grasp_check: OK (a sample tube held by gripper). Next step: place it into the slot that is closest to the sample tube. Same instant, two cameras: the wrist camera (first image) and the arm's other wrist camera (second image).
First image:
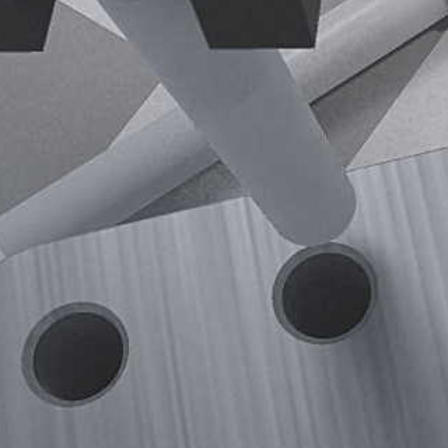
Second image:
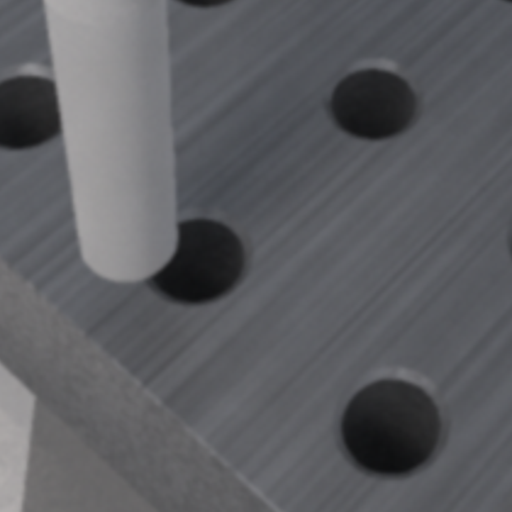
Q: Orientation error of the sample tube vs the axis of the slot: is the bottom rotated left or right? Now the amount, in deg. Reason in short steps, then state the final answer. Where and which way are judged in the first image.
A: Bottom at (314, 206)
30 mm back along its center line: (248, 107)
If it were straight, that would be at (248, 94)
The difference has a component of 1.3 px right
At about 10.97 px/mm, that's 1.3 / 10.97 = 0.1 mm
Its rear end leans asin(0.1 / 30) = 0° that way
Answer: 0°
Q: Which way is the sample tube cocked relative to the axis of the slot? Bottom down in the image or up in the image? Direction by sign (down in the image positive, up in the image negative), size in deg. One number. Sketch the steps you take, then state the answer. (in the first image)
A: Bottom at (314, 206)
30 mm back along its center line: (248, 107)
If it were straight, that would be at (248, 94)
The difference has a component of 12.7 px down in the image
At about 10.13 px/mm, that's 12.7 / 10.13 = 1.3 mm
Its rear end leans asin(1.3 / 30) = 2° that way, so its bottom points up in the image
Answer: -2
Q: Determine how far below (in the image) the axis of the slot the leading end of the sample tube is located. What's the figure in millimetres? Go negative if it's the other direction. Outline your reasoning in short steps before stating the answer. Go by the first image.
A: Bottom at (314, 206), slot at (325, 292)
Gap along the axis ≈ 9.2 mm
Pushed straight in, it lands at (330, 234)
Its miss has a component of 58.9 px up in the image
Scale that way ≈ 8.35 px/mm
Offset = 58.9 / 8.35 = 7.1 mm
Answer: -7.1
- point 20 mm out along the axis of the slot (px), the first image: (287, 236)
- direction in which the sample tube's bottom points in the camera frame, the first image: [0.02, 0.33, 0.94]
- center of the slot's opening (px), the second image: (196, 255)
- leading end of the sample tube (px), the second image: (129, 244)
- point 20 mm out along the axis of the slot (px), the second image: (186, 156)
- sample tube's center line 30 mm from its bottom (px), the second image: (112, 66)
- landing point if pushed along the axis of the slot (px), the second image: (137, 287)
